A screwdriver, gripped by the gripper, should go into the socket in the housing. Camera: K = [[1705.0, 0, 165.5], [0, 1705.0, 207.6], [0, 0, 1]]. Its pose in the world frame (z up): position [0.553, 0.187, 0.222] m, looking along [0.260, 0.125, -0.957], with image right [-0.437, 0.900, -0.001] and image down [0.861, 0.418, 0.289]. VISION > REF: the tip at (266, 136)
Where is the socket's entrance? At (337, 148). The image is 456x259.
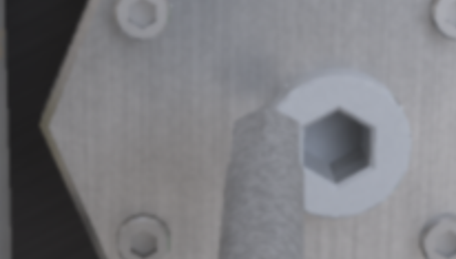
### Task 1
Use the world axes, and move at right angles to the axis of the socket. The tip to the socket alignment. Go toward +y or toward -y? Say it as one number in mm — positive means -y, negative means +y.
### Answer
-10.3
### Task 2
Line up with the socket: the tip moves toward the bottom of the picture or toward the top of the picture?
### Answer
Down
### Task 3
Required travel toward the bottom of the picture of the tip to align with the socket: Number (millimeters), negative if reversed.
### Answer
4.6
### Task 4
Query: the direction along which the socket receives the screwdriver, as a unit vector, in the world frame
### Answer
[0.00, 0.00, -1.00]
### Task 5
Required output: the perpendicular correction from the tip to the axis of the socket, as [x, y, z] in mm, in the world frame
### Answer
[0.2, 10.3, 0.0]
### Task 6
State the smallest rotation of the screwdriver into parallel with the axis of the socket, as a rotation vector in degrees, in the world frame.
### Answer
[1, -12, 0]
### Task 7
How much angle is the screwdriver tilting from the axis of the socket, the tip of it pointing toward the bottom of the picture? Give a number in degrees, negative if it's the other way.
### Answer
-11.1
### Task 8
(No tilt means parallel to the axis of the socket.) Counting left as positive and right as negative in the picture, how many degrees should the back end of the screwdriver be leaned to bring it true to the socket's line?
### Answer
-4.1°
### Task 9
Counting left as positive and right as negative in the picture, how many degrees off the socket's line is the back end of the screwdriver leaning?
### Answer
4.1°
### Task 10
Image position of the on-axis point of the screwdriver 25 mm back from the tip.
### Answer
(261, 246)
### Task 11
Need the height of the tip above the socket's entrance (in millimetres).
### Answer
12.4 mm
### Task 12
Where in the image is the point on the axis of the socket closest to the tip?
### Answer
(348, 177)
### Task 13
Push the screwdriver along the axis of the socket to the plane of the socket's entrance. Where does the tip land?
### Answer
(260, 110)
